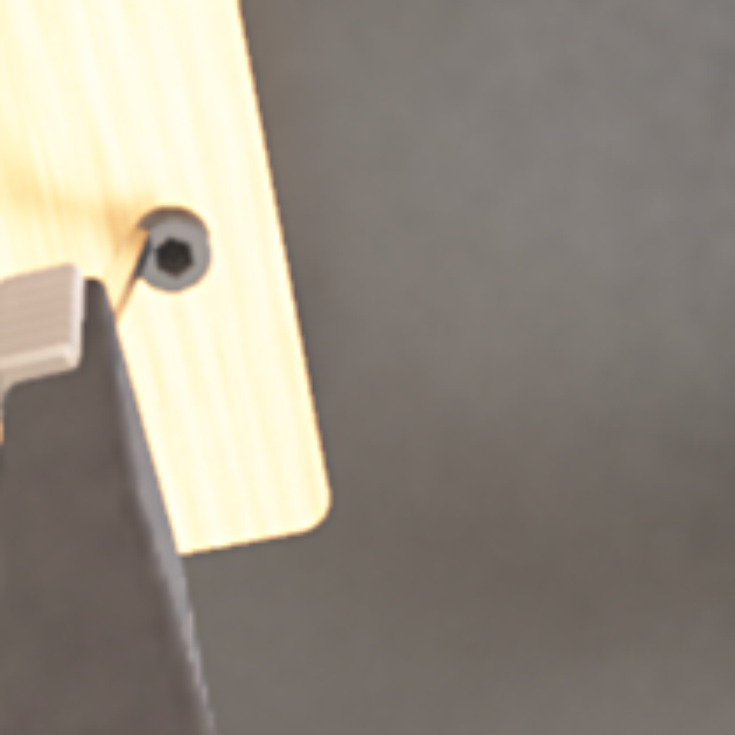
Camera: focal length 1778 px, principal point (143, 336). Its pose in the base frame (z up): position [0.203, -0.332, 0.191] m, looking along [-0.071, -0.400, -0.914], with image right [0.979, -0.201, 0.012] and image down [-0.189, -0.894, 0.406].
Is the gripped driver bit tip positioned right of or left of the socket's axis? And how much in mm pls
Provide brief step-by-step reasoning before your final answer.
Tip at (137, 242), socket at (172, 257)
Gap along the axis ≈ 0.4 mm
Pushed straight in, it lands at (136, 241)
Its miss has a component of 34.7 px left
Scale that way ≈ 10.08 px/mm
Offset = 34.7 / 10.08 = 3.4 mm
Answer: left, 3.4 mm
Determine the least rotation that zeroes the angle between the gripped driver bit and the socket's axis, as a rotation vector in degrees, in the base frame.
[6, 7, 0]
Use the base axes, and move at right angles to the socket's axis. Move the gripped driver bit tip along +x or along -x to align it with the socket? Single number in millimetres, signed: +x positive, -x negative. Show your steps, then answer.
Move right ≈ 3.4 mm, along [0.99, -0.15, 0.00]
Move farther from the camera ≈ 2.0 mm, along [-0.15, -0.99, 0.00]
x: 3.4 × 0.99 + 2.0 × -0.15 = 3.1 mm
Answer: 3.1
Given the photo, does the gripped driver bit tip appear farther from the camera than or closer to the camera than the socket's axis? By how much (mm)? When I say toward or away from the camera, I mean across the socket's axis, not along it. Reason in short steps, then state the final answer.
Tip at (137, 242), socket at (172, 257)
Gap along the axis ≈ 0.4 mm
Pushed straight in, it lands at (136, 241)
Its miss has a component of 18.4 px closer to the camera
Scale that way ≈ 9.41 px/mm
Offset = 18.4 / 9.41 = 2.0 mm
Answer: closer, 2.0 mm
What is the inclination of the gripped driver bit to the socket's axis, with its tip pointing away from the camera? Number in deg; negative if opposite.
5
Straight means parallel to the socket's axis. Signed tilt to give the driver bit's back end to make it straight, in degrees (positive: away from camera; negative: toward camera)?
+5°
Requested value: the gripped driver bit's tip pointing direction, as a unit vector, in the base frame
[0.12, -0.10, -0.99]
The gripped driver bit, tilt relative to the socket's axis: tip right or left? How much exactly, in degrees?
right, 8 degrees
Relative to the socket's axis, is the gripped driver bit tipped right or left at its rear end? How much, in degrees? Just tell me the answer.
left, 8 degrees
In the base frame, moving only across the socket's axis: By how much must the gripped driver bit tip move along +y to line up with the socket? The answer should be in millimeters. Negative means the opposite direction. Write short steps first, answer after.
Move right ≈ 3.4 mm, along [0.99, -0.15, 0.00]
Move farther from the camera ≈ 2.0 mm, along [-0.15, -0.99, 0.00]
y: 3.4 × -0.15 + 2.0 × -0.99 = -2.5 mm
Answer: -2.5
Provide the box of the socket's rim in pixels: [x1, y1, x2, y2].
[152, 238, 192, 276]
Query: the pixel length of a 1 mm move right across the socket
10.1
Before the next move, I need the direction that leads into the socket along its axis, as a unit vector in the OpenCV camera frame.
[-0.01, -0.41, 0.91]
